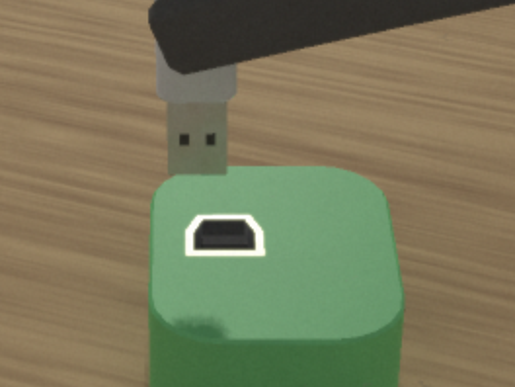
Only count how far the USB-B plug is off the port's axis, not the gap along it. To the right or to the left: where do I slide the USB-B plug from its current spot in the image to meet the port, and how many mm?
To the right, 3.8 mm

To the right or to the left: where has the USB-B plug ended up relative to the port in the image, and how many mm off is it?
To the left, 3.8 mm

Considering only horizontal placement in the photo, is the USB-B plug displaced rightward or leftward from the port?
It's displaced leftward.
